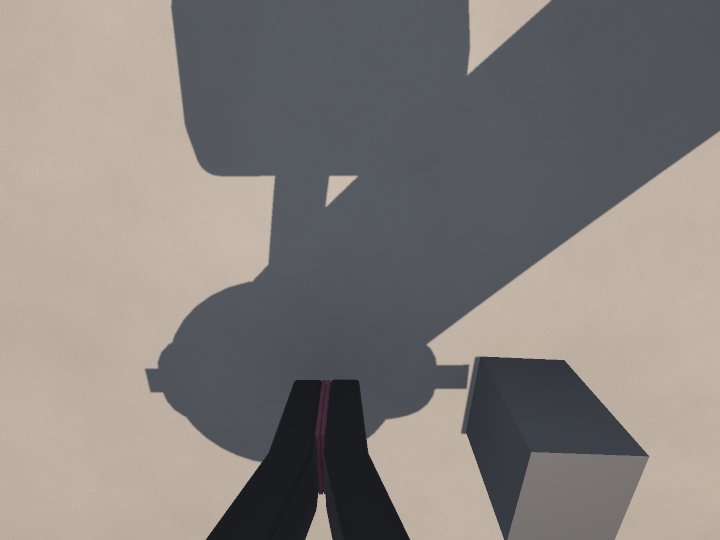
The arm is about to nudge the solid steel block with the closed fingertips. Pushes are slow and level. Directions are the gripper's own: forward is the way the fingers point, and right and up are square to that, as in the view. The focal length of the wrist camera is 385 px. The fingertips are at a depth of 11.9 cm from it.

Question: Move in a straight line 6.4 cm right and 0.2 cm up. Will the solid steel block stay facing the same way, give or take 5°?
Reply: No

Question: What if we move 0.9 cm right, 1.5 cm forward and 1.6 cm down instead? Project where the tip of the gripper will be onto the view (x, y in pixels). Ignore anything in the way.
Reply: [356, 414]

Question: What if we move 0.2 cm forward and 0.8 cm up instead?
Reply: [327, 382]

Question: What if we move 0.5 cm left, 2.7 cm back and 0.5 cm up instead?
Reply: [297, 466]
